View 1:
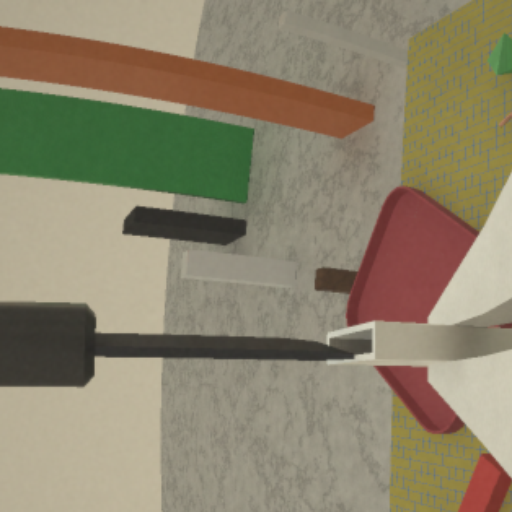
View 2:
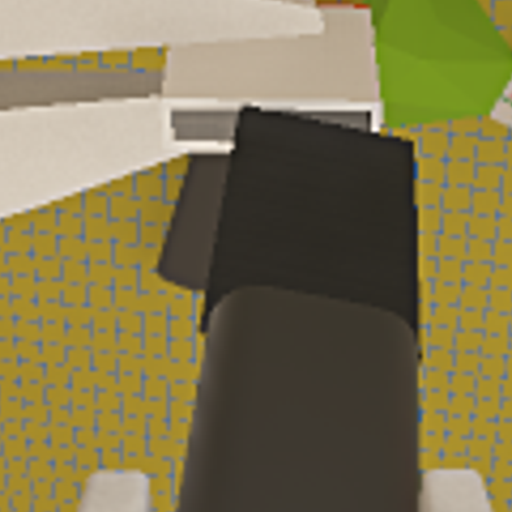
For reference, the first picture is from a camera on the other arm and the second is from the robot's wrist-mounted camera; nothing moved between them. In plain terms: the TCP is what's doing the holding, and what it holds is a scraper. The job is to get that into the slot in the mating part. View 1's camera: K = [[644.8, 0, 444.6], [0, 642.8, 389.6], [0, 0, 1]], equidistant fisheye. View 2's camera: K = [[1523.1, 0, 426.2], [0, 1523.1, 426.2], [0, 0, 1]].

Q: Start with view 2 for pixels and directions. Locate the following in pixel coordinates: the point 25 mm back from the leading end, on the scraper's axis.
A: x=319, y=222

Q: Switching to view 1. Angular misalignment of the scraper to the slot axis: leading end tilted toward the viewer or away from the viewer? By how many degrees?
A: 3.2 degrees away

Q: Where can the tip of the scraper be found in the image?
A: x=334, y=349

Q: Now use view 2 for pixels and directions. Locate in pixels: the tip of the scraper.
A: x=326, y=125

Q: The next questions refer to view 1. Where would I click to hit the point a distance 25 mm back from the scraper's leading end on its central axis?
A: x=220, y=346

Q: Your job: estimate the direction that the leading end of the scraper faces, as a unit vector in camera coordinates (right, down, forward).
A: [0.85, 0.00, 0.53]

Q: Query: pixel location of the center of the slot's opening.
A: x=348, y=344

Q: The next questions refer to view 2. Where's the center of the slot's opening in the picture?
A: x=271, y=126

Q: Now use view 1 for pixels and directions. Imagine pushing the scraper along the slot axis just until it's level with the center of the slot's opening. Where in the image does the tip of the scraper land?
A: x=337, y=349

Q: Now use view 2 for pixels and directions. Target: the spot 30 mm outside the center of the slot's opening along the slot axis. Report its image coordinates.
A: x=270, y=244

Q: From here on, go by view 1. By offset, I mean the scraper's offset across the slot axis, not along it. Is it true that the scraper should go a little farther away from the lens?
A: No

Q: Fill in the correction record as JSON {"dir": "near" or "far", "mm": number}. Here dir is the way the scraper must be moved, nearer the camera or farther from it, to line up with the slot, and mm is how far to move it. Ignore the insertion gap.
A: {"dir": "near", "mm": 7}

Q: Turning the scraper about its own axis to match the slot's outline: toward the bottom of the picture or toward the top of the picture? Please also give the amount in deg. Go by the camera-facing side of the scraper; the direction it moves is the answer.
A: 10.7 degrees up

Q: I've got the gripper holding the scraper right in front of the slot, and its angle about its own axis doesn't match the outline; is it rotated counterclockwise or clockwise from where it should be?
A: It's rotated 10.7° clockwise from where it should be.

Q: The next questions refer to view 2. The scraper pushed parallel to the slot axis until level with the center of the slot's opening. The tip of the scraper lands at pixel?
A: x=326, y=122

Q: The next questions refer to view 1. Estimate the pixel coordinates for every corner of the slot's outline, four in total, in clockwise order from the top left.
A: x=329, y=338, x=372, y=328, x=372, y=352, x=328, y=358

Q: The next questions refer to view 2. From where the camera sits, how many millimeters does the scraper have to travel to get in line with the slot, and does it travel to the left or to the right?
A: 7 mm, to the left
